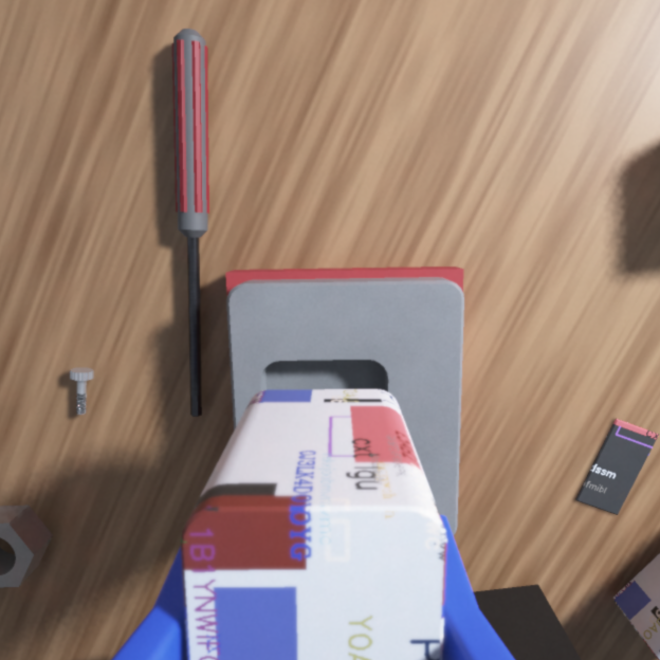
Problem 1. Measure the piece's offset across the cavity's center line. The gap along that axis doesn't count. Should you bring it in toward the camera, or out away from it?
Out away from it

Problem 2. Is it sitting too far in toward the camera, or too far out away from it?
Too far in toward the camera
